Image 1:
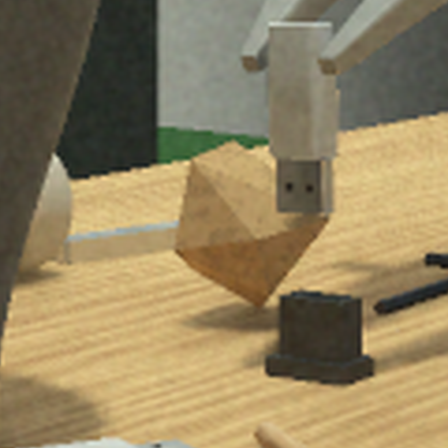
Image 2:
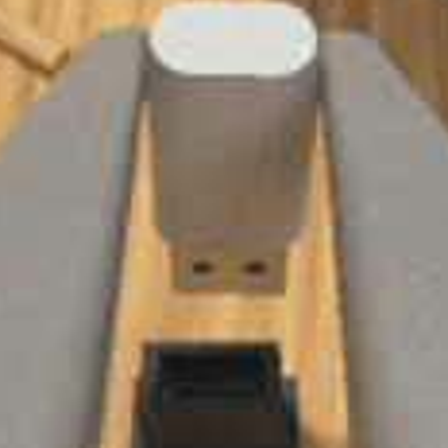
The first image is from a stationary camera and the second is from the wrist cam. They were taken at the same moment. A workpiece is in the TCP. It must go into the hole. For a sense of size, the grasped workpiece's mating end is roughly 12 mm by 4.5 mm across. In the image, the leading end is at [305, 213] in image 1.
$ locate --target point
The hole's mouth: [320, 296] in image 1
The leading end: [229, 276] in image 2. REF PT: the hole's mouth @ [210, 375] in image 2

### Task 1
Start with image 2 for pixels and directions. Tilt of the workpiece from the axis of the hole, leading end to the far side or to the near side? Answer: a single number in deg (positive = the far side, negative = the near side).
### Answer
0
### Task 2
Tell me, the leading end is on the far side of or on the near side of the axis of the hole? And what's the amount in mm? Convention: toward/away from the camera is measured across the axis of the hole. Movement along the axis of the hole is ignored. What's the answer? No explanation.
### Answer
far side, 2 mm
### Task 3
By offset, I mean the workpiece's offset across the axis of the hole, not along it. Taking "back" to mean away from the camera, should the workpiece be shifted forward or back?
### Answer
forward
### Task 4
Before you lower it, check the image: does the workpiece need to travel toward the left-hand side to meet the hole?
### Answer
Yes
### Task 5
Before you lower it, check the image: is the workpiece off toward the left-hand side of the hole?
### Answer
No
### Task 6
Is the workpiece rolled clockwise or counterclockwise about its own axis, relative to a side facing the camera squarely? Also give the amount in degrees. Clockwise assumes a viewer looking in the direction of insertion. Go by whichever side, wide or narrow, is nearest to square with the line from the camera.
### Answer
0°
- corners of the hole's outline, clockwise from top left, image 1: [289, 295], [303, 291], [352, 297], [339, 301]
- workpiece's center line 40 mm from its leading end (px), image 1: [300, 26]
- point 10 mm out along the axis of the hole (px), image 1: [321, 250]
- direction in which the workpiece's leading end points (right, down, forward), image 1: [0.02, 1.00, 0.08]
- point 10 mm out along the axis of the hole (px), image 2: [206, 332]
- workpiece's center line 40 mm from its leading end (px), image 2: [233, 39]
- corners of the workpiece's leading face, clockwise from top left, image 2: [173, 256], [286, 258], [286, 297], [171, 295]
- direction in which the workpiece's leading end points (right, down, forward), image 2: [-0.02, 0.71, 0.71]
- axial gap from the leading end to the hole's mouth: 18 mm
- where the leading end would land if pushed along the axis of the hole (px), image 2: [234, 358]
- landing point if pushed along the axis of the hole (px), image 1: [305, 296]
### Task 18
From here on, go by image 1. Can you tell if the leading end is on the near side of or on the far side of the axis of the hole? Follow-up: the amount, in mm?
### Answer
0 mm
